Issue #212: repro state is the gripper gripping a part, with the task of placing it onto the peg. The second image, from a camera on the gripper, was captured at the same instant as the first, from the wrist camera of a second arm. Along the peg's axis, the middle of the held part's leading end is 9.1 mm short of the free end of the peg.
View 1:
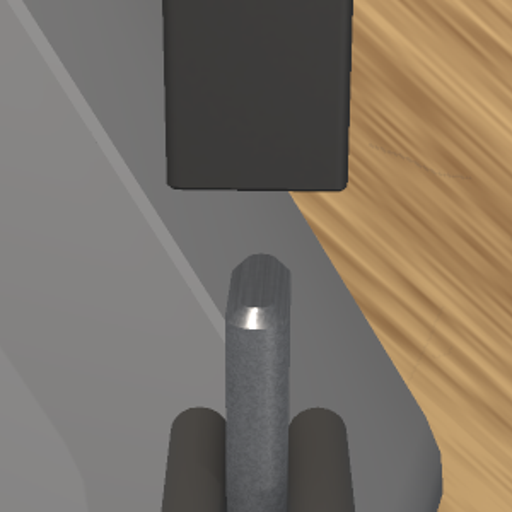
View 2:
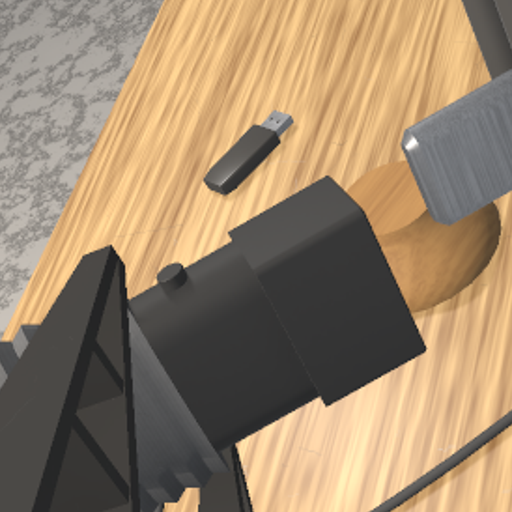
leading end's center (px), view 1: (262, 147)
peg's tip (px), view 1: (259, 279)
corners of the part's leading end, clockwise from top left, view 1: (189, 108), (344, 110), (347, 193), (165, 190)
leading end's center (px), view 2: (378, 262)
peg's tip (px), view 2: (419, 183)
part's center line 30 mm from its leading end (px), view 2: (184, 372)
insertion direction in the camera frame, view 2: [0.87, -0.49, -0.06]
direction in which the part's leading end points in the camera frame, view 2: [0.87, -0.49, -0.06]
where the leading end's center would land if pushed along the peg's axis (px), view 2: (438, 228)
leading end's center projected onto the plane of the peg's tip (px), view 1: (261, 248)
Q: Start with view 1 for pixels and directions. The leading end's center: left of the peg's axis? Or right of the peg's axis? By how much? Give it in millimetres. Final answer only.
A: right, 0.2 mm
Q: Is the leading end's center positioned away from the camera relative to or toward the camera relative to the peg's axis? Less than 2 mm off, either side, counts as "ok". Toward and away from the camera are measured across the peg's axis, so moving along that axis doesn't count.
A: away
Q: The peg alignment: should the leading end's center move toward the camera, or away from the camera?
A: toward
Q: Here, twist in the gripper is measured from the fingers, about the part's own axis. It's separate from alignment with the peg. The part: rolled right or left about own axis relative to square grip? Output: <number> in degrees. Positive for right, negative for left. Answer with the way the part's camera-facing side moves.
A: 7
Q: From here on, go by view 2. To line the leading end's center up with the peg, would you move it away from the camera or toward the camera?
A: toward
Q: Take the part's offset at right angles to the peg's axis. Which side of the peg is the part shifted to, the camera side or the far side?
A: The far side, 3.6 mm.
